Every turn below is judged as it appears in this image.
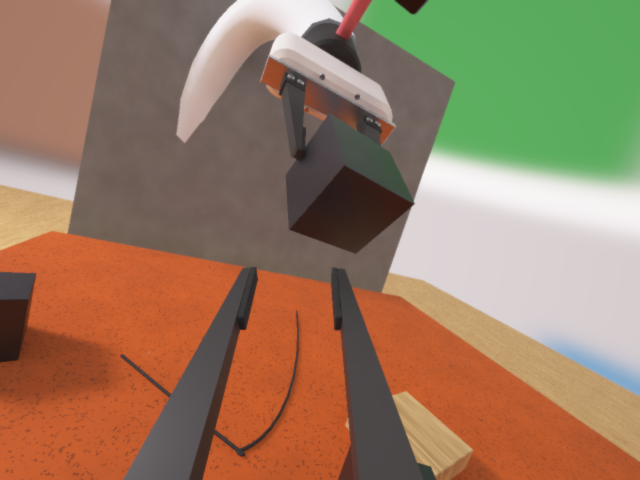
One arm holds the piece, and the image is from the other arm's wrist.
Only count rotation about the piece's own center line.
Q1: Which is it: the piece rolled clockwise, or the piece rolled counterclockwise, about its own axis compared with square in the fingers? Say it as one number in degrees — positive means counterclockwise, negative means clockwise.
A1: -8

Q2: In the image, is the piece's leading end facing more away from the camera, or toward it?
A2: Toward

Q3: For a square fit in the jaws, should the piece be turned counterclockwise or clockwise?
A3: Counterclockwise
